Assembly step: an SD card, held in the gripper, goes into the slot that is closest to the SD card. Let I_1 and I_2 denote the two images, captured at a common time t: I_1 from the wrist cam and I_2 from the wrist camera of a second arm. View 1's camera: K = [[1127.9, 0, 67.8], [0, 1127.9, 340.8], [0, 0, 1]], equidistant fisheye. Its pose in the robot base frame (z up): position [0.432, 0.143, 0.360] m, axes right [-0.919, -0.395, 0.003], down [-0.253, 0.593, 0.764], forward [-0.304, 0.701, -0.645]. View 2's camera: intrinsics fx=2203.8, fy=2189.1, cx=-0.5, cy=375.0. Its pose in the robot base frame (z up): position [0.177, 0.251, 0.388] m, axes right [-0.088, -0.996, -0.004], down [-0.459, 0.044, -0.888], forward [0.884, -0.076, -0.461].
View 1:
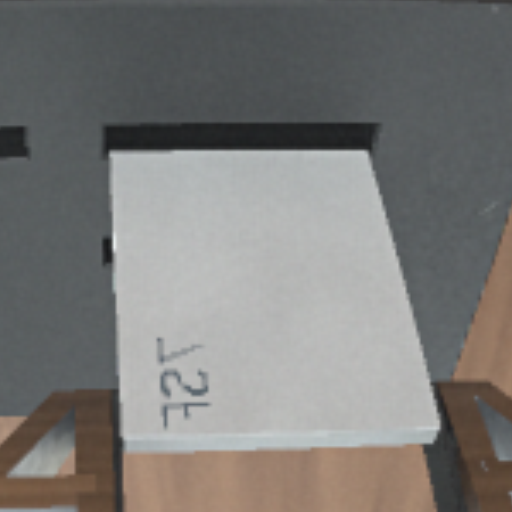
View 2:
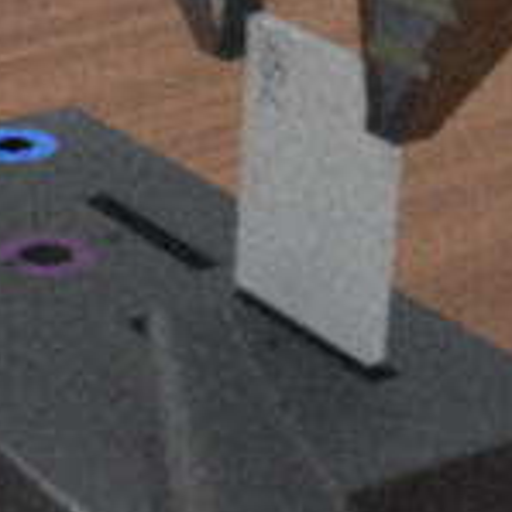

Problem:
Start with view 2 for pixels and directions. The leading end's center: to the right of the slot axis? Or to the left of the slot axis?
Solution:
Left
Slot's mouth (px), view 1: (241, 140)
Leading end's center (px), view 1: (239, 157)
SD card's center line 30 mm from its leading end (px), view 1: (280, 420)
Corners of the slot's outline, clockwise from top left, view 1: (103, 127), (377, 125), (371, 155), (104, 157)
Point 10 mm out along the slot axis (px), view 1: (254, 214)
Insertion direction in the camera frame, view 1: [0.00, -0.76, 0.64]
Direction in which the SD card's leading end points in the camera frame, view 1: [0.00, -0.76, 0.64]
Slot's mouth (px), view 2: (313, 332)
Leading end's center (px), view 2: (306, 321)
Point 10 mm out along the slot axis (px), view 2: (319, 249)
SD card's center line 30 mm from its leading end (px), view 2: (324, 62)
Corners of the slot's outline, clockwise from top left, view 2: (232, 293), (258, 286), (401, 373), (373, 382)
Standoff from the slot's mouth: 1.4 mm
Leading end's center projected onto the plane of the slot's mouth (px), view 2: (305, 332)
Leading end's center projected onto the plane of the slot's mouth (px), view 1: (237, 147)
